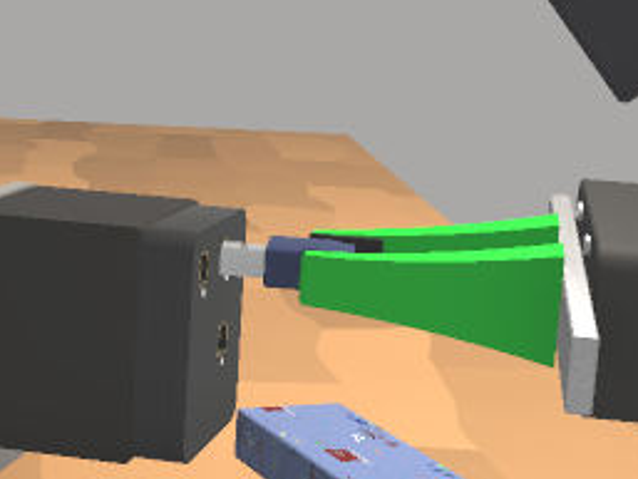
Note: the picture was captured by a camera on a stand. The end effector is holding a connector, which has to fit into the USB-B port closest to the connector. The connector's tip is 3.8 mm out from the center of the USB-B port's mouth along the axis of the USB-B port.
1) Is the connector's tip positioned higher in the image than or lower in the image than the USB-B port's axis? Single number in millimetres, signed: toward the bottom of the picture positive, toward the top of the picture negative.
-3.4

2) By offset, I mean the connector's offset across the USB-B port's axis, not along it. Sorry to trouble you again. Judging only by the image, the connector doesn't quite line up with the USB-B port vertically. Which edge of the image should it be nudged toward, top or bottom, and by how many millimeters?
Bottom, 3.4 mm

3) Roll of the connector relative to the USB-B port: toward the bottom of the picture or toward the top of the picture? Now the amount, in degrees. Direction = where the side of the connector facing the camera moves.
Hard to tell from this view: somewhere between 28° up and 11° down. I'd look again from closer, or from another side.

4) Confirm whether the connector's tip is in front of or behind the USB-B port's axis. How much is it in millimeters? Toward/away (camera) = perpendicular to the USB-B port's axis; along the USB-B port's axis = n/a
Unclear from this view: somewhere between 4.0 mm in front and 7.0 mm behind. I'd look again from closer, or from another side.

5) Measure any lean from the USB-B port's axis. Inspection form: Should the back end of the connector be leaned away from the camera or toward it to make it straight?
The back end should be leaned 7° toward the camera.
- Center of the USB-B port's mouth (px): [203, 268]
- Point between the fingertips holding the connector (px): [304, 265]
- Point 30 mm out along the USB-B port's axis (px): [315, 279]
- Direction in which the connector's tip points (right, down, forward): [-0.99, -0.08, 0.12]
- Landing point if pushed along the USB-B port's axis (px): [207, 255]
